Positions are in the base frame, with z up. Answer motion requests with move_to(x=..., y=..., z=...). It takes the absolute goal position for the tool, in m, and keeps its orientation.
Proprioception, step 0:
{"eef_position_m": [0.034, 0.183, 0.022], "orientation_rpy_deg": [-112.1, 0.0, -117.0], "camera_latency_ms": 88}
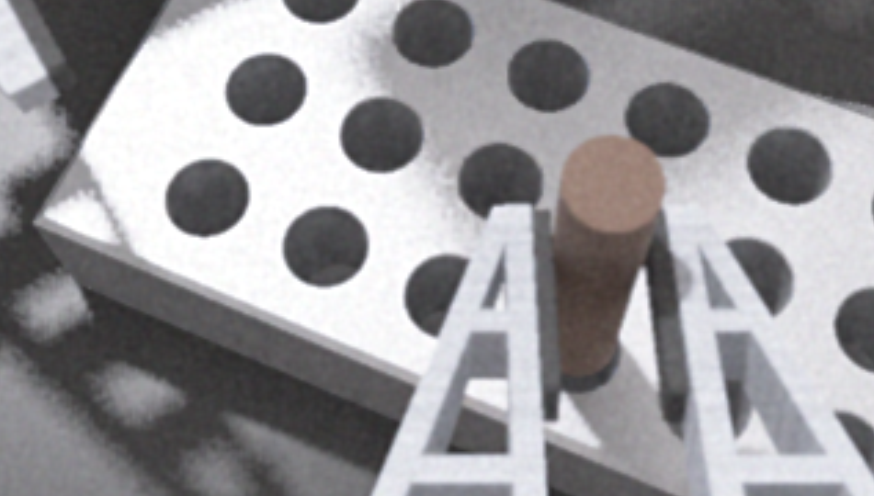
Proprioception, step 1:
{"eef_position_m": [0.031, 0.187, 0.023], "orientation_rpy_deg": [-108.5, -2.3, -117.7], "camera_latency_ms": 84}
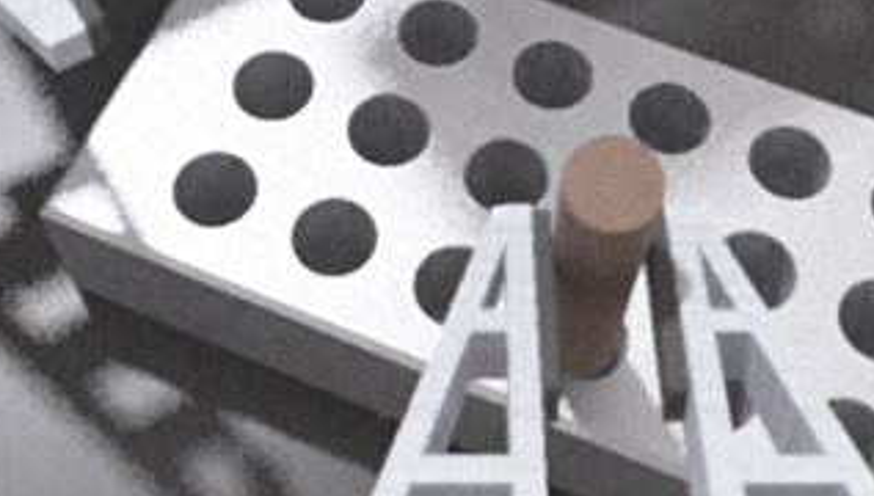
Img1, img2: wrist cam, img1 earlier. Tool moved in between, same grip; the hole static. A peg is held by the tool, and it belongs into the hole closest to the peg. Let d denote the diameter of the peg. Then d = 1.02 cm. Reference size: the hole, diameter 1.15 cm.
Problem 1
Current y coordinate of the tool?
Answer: 0.187

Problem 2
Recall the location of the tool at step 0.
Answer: [0.034, 0.183, 0.022]

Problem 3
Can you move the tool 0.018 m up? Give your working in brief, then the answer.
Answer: Now at [0.031, 0.187, 0.023]
Move by [0.000, 0.000, 0.018]
x: 0.031 + 0.000 = 0.031
y: 0.187 + 0.000 = 0.187
z: 0.023 + 0.018 = 0.041
So: move_to(x=0.031, y=0.187, z=0.041)
